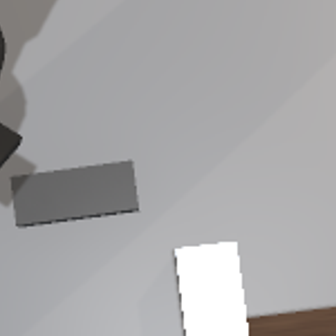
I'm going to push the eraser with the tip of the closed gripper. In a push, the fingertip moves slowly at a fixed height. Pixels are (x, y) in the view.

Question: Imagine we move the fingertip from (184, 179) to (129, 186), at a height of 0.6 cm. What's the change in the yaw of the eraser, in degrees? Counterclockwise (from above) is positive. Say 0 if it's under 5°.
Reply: 0
